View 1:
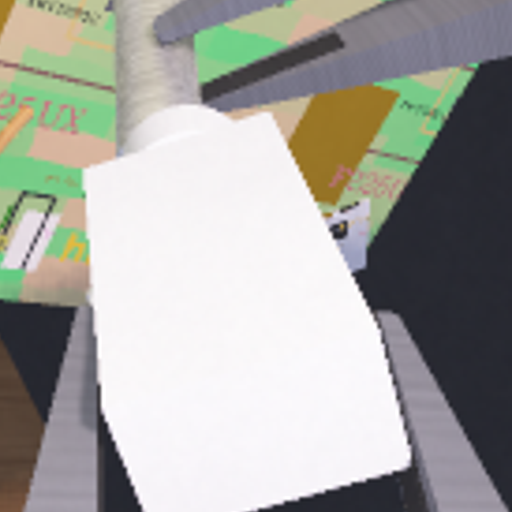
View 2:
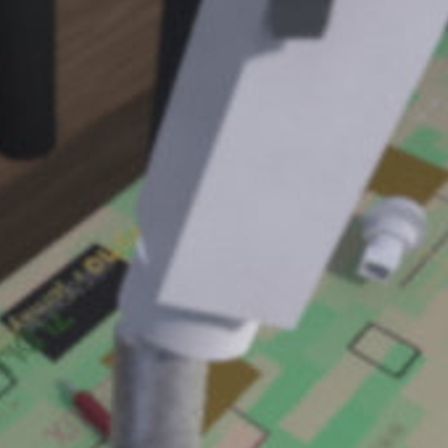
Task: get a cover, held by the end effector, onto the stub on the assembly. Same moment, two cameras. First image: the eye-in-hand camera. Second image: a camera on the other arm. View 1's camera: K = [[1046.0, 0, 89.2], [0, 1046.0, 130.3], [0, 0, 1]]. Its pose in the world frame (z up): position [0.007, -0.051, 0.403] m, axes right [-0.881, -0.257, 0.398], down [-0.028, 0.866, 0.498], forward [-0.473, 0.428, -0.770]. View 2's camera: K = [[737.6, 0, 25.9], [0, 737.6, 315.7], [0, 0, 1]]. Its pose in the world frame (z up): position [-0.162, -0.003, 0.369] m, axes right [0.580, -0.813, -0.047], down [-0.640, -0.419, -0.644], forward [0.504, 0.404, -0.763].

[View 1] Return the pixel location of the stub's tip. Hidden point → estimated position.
(162, 164)
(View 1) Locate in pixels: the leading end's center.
(184, 163)
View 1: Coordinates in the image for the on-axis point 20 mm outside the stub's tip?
(167, 249)
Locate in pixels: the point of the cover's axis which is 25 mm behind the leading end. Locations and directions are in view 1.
(205, 240)
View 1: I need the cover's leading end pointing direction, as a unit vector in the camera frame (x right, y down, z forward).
[-0.04, -0.41, 0.91]
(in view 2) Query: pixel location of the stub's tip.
(161, 330)
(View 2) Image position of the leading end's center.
(182, 319)
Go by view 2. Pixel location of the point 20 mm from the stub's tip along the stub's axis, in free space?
(169, 213)
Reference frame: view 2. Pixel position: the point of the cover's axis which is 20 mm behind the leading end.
(228, 205)
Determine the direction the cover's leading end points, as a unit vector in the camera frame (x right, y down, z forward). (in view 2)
[-0.22, 0.82, 0.53]
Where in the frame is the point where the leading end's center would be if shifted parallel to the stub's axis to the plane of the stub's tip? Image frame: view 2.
(181, 342)
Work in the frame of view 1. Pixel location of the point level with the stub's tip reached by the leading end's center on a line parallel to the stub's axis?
(183, 148)
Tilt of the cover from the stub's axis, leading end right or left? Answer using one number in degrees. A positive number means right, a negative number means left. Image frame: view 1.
-4
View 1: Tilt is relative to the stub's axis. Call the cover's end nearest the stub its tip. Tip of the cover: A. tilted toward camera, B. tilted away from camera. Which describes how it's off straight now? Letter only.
B
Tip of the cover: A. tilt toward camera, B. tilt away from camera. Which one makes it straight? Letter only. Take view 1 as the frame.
A
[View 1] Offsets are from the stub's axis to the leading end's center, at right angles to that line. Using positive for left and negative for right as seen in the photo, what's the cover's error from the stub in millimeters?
-3.8 mm
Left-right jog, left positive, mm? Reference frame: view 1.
3.8 mm
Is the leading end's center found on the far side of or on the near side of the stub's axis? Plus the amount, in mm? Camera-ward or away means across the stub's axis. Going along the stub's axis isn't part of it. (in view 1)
3.3 mm to the near side
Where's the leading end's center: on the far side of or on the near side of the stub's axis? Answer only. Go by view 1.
near side
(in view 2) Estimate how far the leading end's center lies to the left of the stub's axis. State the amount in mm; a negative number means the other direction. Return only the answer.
-3.3
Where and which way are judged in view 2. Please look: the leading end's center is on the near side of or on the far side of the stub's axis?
near side
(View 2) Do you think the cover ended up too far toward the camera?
Yes
